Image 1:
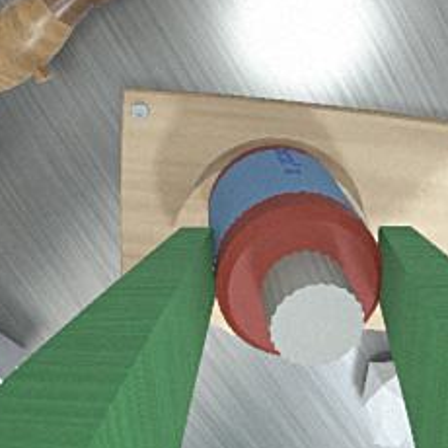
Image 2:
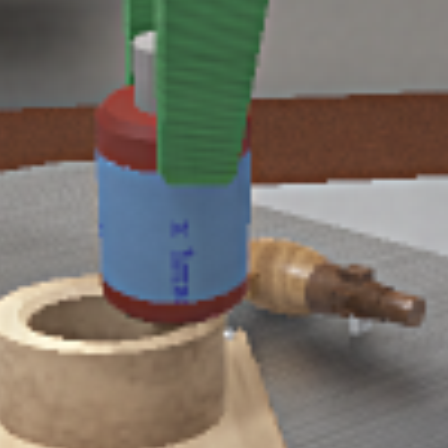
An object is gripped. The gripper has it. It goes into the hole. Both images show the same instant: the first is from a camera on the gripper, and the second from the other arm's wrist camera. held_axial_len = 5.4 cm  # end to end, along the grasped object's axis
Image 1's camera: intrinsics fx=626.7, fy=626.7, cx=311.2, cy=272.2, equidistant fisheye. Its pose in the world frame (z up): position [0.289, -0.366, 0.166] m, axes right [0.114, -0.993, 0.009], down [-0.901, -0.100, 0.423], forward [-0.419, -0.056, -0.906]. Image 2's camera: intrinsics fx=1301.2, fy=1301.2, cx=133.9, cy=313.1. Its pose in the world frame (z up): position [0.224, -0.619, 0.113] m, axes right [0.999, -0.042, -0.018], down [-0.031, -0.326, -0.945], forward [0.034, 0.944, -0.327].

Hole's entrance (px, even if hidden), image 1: (271,255)
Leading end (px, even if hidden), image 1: (272,205)
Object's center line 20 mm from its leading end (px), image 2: (174,206)
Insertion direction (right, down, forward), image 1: [-0.01, -0.42, 0.91]
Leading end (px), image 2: (175,294)
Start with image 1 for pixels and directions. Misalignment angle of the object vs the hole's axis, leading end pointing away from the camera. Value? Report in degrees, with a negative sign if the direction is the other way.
0
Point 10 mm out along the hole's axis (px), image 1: (269,273)
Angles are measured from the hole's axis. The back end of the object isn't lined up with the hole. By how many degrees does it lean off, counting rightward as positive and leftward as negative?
+10°
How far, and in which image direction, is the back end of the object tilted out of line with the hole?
10° to the right
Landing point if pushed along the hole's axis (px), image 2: (175,307)
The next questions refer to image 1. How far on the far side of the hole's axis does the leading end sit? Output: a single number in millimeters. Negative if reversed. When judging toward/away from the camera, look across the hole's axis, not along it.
-14.0
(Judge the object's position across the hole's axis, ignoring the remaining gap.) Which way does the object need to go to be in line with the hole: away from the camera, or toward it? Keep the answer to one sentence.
It needs to go away from the camera.
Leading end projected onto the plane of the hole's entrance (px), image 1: (273,201)
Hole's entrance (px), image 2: (107,310)
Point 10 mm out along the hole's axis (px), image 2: (106,264)
